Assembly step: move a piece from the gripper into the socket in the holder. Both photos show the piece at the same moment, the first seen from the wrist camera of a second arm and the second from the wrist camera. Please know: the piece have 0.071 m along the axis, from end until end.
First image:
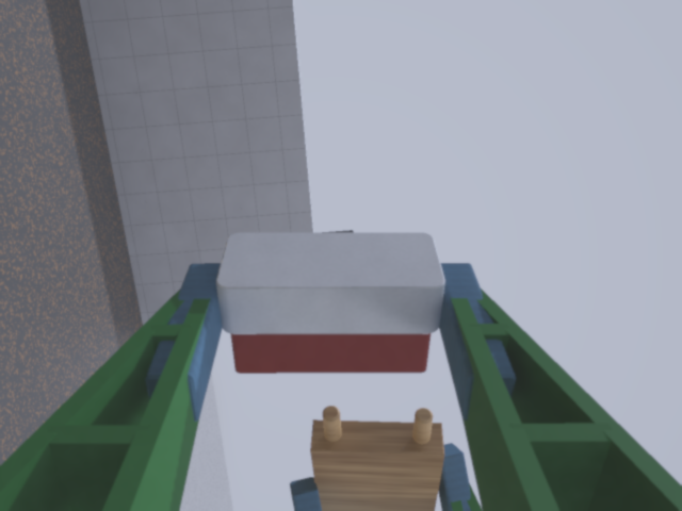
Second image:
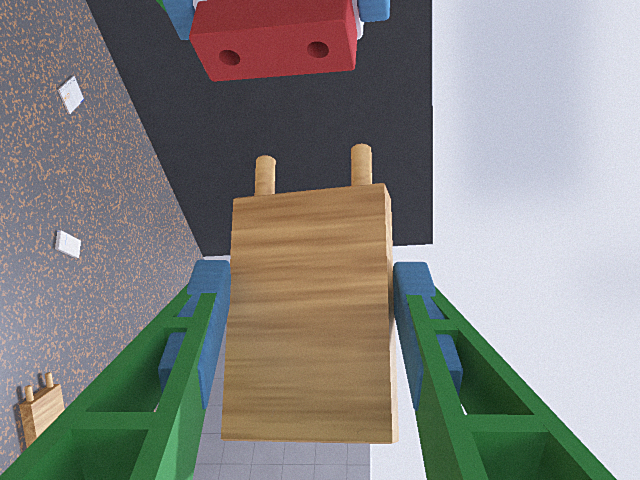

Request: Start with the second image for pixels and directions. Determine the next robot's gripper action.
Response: Tilt the piece's tail end 6° to the left and 8° toward the viewer, pivoting on its tip. Turn it 4° clockwise, as seen from its tail end. Move the piece 14 mm to the left and 1 mm toward the viewer. Then slide it straight in.

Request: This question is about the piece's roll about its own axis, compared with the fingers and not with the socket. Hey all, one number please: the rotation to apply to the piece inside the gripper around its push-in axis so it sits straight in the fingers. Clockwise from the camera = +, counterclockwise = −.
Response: 16°

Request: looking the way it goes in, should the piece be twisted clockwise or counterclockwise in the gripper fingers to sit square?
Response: clockwise

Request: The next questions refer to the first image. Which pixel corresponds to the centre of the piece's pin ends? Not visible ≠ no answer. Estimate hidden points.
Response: (377,413)

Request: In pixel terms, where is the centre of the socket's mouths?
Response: (330,346)

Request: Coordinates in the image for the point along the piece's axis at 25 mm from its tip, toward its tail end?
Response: (376,456)

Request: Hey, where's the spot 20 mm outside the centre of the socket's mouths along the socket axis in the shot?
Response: (331,403)

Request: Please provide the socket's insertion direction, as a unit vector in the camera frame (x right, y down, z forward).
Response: [0.00, -0.82, -0.57]

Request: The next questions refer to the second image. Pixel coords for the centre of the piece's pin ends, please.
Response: (312,153)

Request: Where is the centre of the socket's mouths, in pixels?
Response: (272,53)

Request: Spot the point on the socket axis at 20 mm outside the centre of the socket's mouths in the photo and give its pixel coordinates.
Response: (263,110)

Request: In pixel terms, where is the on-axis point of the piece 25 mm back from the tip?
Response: (311,244)

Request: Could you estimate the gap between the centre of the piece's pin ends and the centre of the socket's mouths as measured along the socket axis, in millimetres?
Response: 30

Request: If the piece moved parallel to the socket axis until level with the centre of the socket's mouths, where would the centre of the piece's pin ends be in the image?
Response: (321,65)

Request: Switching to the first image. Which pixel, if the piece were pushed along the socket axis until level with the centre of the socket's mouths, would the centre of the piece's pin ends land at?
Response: (382,331)

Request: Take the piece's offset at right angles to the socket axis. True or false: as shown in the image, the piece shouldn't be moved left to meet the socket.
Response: False
